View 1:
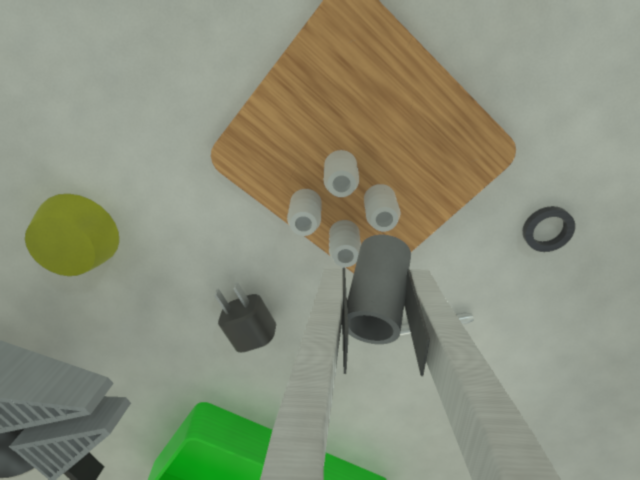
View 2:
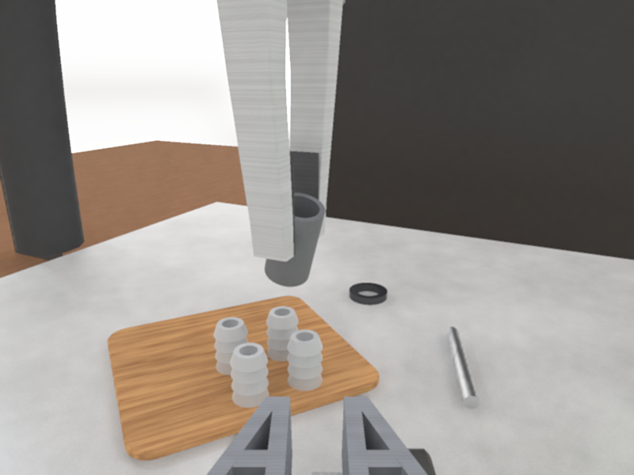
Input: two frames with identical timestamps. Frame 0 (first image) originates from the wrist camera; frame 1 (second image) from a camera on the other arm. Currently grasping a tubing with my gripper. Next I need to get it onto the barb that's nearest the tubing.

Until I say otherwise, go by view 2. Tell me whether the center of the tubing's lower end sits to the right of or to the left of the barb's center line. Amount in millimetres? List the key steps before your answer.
Leading end at (286, 271), barb at (282, 312)
Gap along the axis ≈ 24.1 mm
Pushed straight on, it lands at (287, 314)
Its miss has a component of 5.3 px to the right
Scale that way ≈ 1.94 px/mm
Offset = 5.3 / 1.94 = 2.7 mm
=> 2.7 mm right
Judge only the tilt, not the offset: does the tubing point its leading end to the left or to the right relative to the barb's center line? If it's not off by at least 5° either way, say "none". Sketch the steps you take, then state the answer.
Leading end at (286, 271)
30 mm back along its center line: (297, 223)
If it were straight, that would be at (285, 213)
The difference has a component of 10.9 px to the right
At about 2.13 px/mm, that's 10.9 / 2.13 = 5.1 mm
Its tail end leans asin(5.1 / 30) = 10° that way, so its leading end points to the left
=> left
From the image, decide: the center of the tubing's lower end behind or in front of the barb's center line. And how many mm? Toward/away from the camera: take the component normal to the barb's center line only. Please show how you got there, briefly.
View 2: leading end at (286, 271), barb at (282, 312)
View 1: leading end at (385, 252), barb at (384, 219)
Let g be the gap along the axis, d the offset away from view 2's camera, and s the offset to the right in view 2
s ≈ 2.7 mm
In view 2 it looks 19.9 mm out along the axis: 0.89 g + 0.45 d = 19.9
In view 1 it looks -2.8 mm across the axis (right is positive): 0.98 d + 0.2 s = -2.8
Solving: g = 24.1 mm, d = -3.4 mm
=> 3.4 mm in front
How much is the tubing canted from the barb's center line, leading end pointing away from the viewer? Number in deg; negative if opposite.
20
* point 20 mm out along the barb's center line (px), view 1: (389, 239)
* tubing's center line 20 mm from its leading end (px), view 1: (378, 287)
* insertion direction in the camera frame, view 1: [0.02, -0.49, 0.87]
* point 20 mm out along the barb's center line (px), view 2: (281, 276)
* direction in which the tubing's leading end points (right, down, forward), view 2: [-0.20, 0.78, 0.59]
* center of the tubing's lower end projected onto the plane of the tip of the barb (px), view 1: (380, 226)
